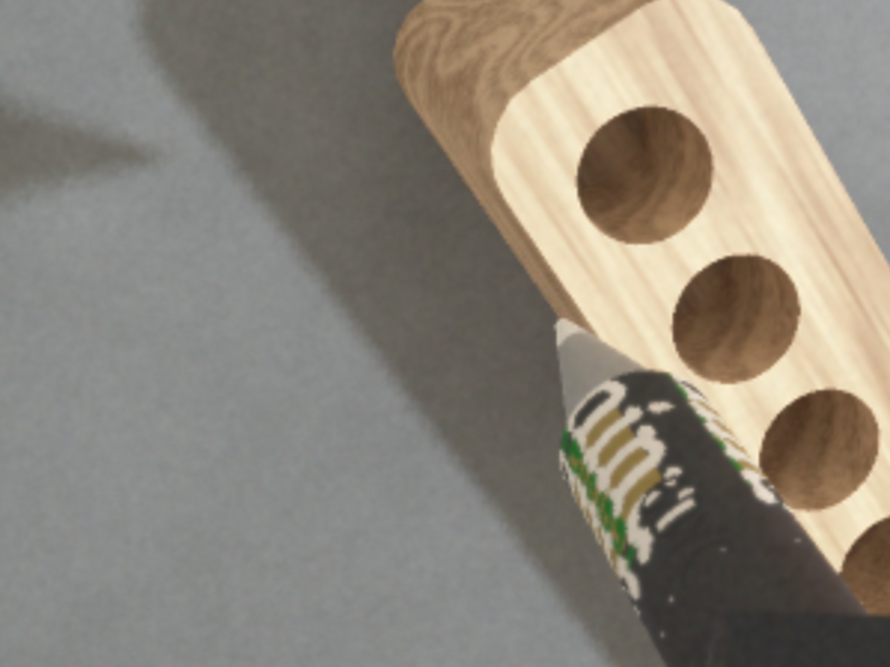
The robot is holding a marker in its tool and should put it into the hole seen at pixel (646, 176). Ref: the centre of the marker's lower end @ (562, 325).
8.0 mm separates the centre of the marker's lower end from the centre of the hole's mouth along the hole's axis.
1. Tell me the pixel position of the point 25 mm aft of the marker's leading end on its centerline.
(617, 410)

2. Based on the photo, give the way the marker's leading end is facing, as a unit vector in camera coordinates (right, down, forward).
[-0.38, -0.32, 0.86]

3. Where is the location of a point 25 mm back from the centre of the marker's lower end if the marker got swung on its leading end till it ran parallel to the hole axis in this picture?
(629, 401)

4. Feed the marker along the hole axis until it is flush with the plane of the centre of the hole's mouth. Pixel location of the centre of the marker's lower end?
(543, 303)

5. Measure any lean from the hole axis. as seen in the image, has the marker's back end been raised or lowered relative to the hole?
it's been lowered.

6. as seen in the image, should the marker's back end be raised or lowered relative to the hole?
it should be raised.

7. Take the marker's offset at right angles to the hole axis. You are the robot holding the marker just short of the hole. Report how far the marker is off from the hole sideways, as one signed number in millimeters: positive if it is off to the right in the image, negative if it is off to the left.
-13.6 mm

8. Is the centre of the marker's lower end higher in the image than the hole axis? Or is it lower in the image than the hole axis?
Lower

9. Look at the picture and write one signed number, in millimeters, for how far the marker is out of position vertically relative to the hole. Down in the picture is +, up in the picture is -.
+14.4 mm

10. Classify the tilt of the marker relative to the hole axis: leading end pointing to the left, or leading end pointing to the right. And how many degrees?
3 deg right

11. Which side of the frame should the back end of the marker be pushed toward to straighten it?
Right
